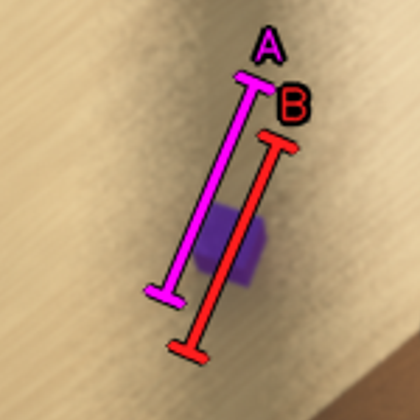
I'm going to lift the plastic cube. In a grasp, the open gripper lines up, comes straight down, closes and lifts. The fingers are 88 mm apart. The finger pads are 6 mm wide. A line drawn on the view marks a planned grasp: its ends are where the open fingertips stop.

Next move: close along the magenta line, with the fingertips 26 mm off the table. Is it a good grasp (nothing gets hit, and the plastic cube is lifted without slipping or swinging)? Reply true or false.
false
